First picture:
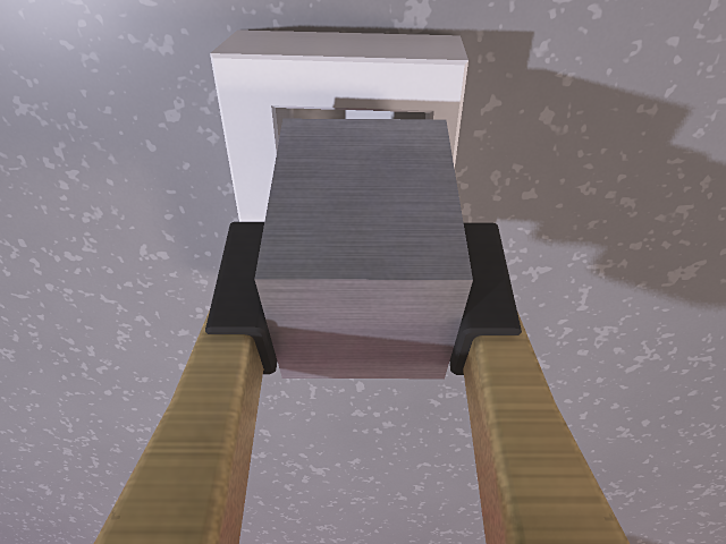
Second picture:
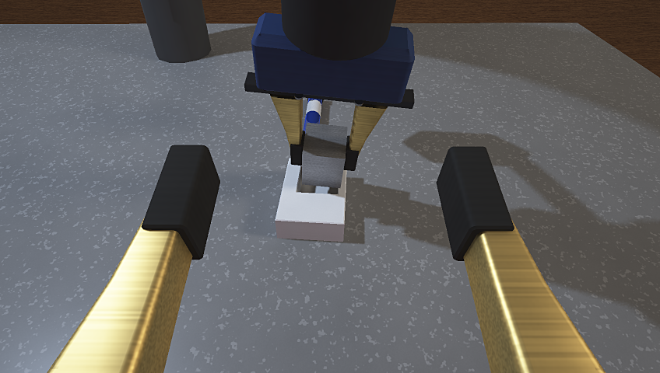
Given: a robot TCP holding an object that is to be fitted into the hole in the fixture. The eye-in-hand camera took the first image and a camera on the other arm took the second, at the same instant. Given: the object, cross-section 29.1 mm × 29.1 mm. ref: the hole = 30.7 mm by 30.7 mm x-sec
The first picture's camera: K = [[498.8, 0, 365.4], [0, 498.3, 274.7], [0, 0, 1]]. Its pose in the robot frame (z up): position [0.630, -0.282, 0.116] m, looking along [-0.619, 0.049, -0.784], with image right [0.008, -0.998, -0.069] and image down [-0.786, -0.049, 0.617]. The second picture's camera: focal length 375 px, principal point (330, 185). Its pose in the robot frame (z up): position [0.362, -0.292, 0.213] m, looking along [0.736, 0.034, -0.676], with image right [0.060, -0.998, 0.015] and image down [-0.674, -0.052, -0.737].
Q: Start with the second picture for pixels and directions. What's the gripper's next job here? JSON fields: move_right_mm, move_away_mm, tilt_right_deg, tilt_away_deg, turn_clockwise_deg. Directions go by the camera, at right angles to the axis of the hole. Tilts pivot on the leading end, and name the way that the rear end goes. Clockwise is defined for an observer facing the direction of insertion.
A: {"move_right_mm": -3.2, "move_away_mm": -3.1, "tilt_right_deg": -3, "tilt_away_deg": 14, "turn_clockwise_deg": 0}
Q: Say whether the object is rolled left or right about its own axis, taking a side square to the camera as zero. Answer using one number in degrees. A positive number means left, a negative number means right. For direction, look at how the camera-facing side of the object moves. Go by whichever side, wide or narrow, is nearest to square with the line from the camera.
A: 1
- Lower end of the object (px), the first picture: (364, 181)
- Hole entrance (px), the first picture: (352, 181)
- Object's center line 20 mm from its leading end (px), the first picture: (363, 257)
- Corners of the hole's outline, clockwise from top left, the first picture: (274, 108), (430, 113), (418, 243), (288, 237)
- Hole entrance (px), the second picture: (318, 179)
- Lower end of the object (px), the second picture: (322, 170)
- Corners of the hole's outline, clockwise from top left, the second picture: (301, 165), (339, 167), (337, 193), (296, 191)
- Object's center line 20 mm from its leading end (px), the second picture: (324, 154)
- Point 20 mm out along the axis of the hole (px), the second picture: (318, 159)
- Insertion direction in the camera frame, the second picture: [-0.02, 0.74, 0.68]
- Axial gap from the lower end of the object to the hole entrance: 6.0 mm
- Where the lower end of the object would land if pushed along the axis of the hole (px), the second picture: (322, 176)
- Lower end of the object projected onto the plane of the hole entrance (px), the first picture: (366, 168)
